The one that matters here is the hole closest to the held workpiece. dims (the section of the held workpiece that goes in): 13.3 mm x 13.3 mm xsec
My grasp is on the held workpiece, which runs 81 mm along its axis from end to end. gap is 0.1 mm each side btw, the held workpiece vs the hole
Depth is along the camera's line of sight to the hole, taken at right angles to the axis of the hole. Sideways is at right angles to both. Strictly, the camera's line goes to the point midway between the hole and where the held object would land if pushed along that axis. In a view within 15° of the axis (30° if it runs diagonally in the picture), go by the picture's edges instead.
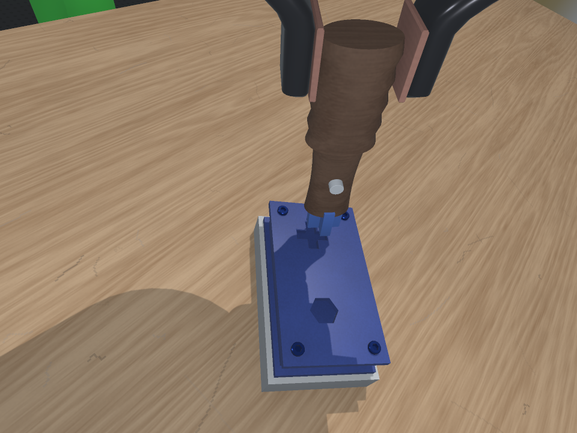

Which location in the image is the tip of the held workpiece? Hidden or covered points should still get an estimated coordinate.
x=322, y=223
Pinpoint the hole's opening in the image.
x=312, y=234
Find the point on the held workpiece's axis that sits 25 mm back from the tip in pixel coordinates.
x=330, y=184
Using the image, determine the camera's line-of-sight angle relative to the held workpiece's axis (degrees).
36
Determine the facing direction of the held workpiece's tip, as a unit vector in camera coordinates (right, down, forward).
[-0.05, 0.59, 0.80]
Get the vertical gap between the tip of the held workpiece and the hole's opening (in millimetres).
7.8
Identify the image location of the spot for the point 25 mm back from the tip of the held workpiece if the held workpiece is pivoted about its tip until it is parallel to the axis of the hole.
x=344, y=184
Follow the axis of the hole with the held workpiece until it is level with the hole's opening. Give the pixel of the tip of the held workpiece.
x=316, y=233
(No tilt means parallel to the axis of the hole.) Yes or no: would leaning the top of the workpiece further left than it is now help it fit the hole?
no
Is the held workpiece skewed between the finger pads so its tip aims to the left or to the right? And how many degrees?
0°
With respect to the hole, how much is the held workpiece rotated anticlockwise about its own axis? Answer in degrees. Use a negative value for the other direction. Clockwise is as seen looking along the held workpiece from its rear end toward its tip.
-1
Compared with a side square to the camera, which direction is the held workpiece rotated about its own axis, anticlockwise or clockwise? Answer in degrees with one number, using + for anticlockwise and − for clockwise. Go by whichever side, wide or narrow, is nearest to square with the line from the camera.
17
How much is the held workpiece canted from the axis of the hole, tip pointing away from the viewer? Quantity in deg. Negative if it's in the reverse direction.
6
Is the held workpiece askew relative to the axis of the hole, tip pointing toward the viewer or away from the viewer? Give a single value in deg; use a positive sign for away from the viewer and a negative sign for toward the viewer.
6
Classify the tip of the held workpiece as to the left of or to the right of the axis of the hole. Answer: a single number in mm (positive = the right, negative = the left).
1.5
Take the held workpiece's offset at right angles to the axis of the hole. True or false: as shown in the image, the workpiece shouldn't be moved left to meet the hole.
False
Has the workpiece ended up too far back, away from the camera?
Yes
